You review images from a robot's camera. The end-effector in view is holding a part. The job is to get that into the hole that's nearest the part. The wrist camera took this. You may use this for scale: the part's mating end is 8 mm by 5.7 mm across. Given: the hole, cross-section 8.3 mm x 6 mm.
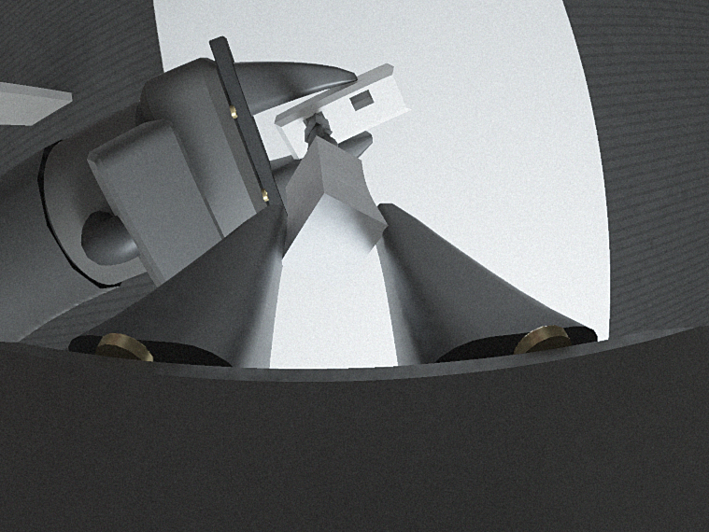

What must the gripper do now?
Turn the part 33° clockwise, as seen from its tail end. Then slide it straight in.

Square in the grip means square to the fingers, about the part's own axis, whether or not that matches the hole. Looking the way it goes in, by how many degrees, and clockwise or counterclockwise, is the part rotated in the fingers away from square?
It's rotated 32° clockwise away from square.

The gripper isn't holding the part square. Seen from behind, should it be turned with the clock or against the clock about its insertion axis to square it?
It should be turned against the clock.

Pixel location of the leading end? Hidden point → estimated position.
(316, 124)

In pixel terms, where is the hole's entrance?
(315, 122)

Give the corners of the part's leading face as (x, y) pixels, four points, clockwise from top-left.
(314, 112), (327, 119), (317, 136), (304, 129)

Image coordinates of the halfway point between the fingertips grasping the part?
(330, 224)

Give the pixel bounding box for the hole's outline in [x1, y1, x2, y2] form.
[302, 111, 328, 133]

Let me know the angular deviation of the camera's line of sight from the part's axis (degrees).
15°

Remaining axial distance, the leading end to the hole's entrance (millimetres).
Can't tell exactly from nearly end-on: about 0 to 13 mm. A side view would settle it.

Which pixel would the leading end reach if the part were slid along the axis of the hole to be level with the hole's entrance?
(315, 122)

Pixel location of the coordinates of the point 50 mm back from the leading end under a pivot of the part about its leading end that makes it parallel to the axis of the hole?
(323, 174)

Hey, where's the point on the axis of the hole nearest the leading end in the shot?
(315, 124)
